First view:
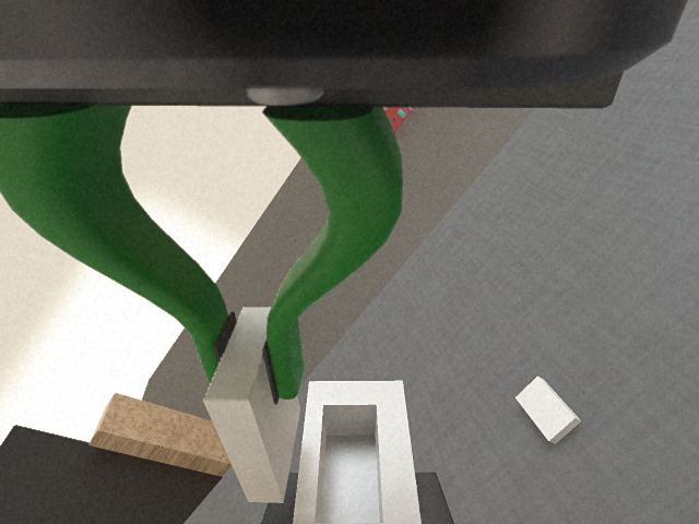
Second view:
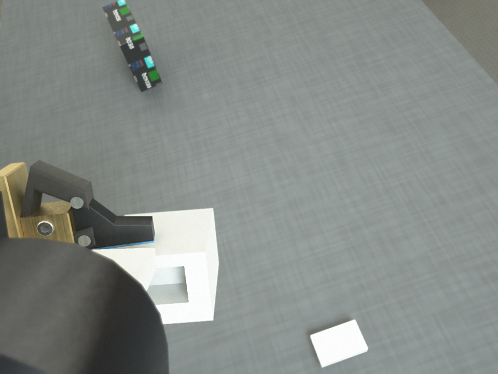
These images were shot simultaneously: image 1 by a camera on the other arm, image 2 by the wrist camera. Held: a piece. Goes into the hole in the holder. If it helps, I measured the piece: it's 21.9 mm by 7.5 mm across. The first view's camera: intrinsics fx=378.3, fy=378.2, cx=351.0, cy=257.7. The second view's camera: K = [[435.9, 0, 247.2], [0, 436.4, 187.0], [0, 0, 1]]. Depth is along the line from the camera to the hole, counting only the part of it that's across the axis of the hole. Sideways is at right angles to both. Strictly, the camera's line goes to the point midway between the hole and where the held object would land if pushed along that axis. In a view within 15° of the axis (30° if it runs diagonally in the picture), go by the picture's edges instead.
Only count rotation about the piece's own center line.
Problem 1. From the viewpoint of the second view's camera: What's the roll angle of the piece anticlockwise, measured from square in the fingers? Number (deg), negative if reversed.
2
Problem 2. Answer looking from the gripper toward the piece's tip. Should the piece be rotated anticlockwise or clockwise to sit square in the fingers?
clockwise
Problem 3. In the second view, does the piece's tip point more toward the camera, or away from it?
away
